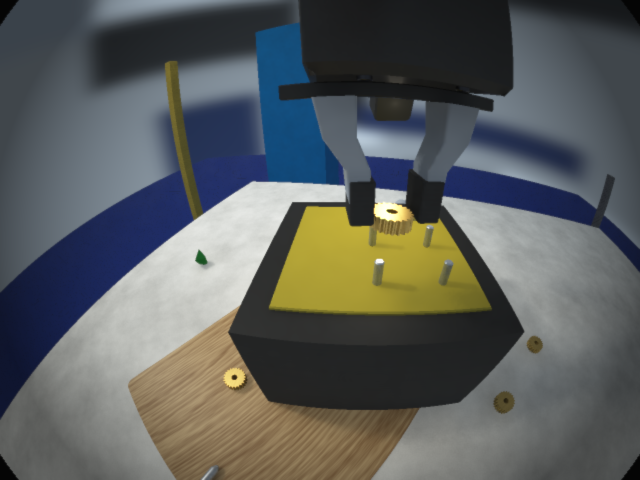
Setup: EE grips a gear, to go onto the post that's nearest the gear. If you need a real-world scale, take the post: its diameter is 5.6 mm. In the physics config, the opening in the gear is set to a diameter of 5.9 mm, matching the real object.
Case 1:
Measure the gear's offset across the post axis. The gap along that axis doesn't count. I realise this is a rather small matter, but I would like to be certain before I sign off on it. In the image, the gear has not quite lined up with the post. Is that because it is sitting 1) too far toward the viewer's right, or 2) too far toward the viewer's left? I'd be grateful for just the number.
1
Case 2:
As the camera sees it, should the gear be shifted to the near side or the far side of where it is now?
the far side
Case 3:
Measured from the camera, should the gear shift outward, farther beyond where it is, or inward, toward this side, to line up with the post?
Outward
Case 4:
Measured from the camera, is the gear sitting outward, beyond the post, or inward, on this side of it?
Inward
